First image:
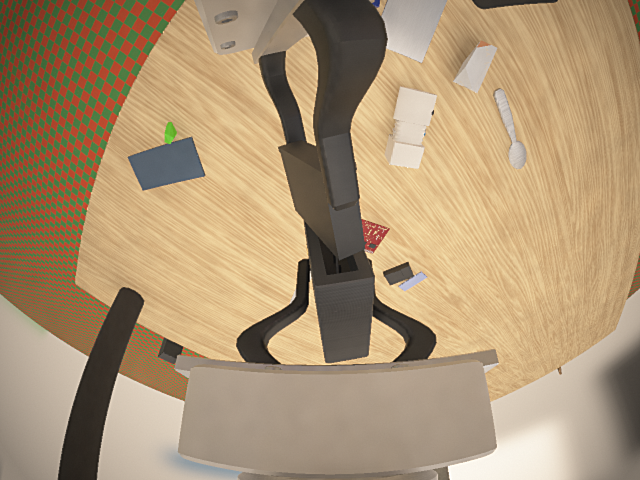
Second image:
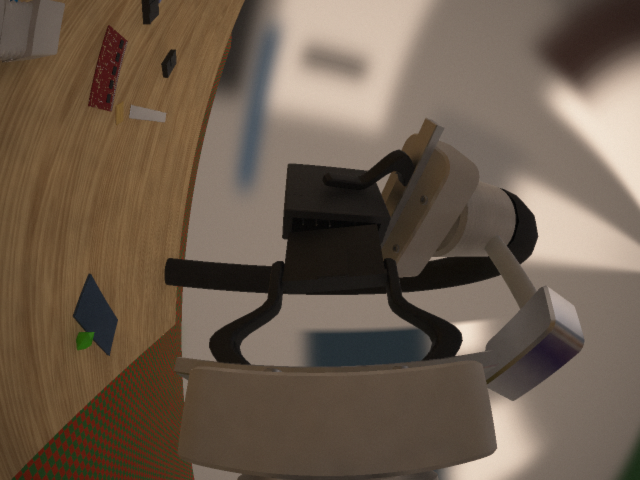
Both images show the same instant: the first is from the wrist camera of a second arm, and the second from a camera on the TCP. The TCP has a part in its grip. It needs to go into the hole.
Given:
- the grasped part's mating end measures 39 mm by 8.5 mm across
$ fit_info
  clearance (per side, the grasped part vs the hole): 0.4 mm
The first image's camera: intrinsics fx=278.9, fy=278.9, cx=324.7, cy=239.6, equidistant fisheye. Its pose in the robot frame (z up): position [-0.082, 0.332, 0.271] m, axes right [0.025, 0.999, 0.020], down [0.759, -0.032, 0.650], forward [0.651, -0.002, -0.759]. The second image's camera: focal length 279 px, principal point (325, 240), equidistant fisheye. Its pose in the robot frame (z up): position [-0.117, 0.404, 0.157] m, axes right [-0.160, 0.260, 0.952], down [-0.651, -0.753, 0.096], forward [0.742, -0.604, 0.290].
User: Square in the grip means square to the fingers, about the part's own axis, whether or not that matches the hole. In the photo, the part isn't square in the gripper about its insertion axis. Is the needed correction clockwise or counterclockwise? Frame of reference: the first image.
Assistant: Clockwise
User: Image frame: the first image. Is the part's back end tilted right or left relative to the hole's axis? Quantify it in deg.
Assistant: 6 degrees left
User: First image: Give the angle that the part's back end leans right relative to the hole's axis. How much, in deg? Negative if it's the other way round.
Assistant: -6
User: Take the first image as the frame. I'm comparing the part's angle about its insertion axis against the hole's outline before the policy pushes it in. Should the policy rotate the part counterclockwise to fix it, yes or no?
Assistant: No.
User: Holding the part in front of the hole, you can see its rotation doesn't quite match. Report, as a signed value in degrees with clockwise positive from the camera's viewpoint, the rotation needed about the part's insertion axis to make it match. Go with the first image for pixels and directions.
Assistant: +16 degrees
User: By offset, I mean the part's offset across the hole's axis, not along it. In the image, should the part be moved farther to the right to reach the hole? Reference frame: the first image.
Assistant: Yes
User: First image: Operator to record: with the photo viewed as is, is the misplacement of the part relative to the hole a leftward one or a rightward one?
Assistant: Leftward
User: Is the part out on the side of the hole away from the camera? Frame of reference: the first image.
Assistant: Yes
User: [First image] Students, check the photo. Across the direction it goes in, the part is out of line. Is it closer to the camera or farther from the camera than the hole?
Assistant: Farther
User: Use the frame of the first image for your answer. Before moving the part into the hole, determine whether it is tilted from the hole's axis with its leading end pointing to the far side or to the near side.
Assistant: near side
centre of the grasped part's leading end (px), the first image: (324, 227)
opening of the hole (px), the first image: (331, 233)
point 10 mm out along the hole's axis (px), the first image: (329, 207)
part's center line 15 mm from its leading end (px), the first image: (316, 186)
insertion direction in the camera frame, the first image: [0.07, 0.81, 0.59]
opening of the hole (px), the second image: (336, 228)
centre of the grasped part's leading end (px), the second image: (333, 234)
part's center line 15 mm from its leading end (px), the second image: (333, 261)
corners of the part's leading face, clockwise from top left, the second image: (288, 232), (376, 223), (376, 236), (292, 244)
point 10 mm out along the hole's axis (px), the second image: (338, 243)
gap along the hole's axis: 2.0 mm
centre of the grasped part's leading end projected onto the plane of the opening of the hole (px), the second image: (332, 231)
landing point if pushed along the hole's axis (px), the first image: (325, 232)
